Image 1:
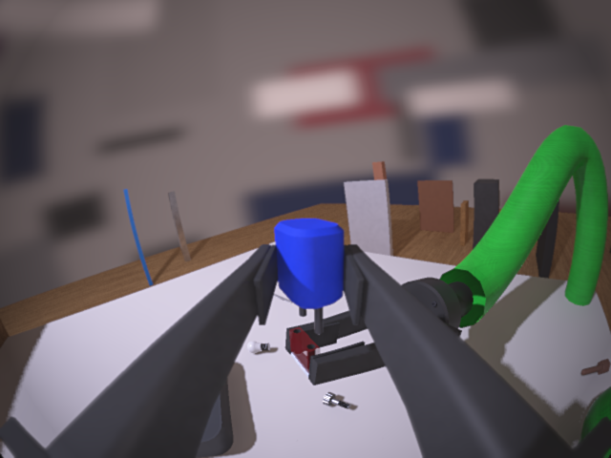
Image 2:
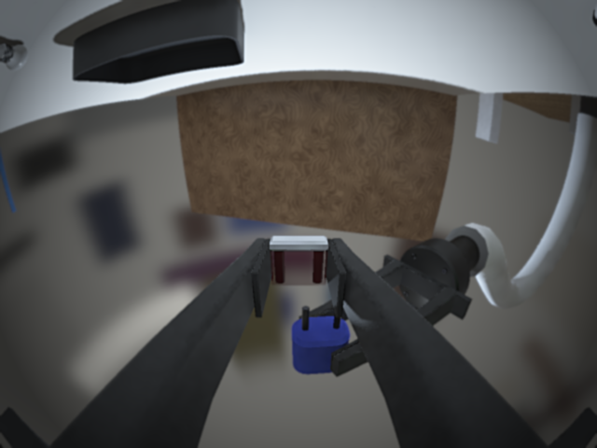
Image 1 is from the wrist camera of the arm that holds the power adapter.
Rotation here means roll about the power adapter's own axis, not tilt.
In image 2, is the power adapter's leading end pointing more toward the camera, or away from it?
Toward
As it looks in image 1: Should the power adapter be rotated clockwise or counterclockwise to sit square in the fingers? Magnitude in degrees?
25.8° clockwise
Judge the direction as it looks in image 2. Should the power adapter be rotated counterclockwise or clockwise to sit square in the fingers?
Counterclockwise
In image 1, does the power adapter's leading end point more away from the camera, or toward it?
Away
